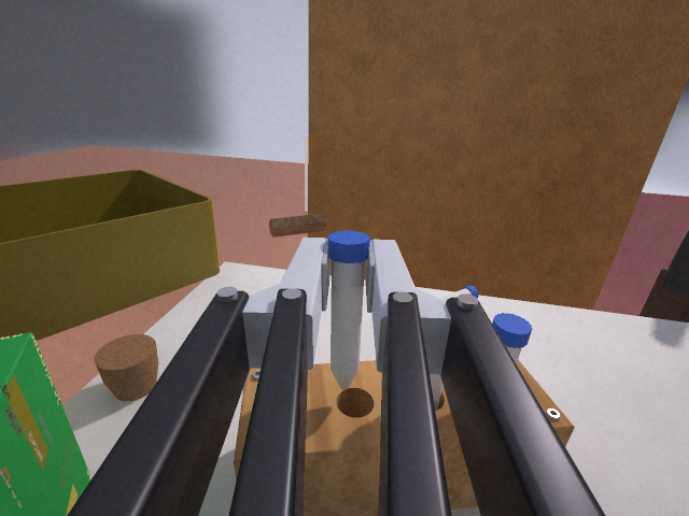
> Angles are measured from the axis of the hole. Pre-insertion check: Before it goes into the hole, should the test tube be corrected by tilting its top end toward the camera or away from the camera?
Its top end should be tilted 3.0° toward the camera.

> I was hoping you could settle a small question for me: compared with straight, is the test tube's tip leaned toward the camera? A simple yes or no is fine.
Yes

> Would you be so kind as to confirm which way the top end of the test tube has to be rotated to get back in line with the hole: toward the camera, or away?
Toward

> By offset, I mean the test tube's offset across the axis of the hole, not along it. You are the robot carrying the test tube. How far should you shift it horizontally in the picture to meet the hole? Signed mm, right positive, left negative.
+5 mm
